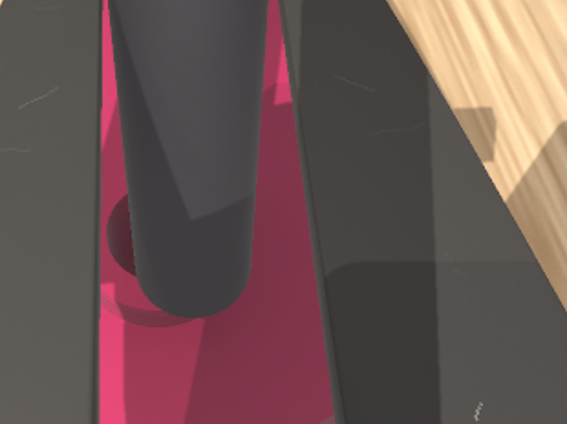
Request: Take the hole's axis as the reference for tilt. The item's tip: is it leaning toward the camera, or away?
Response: toward
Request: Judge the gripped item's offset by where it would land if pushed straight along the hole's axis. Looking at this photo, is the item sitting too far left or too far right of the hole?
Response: It's sitting too far right.
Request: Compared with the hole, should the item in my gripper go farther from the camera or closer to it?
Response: It should go farther from the camera.
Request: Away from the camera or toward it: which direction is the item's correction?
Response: Away from the camera.
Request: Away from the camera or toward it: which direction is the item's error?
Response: Toward the camera.
